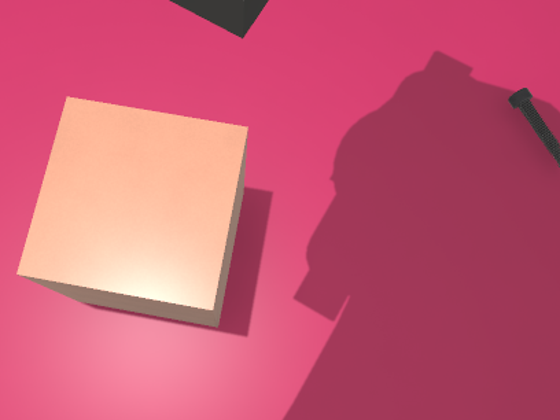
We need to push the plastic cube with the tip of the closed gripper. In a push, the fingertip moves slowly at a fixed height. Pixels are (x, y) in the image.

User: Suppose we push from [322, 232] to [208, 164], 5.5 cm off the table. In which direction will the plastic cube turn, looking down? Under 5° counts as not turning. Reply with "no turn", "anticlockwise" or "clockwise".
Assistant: anticlockwise

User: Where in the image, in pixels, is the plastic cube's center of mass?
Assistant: [151, 226]
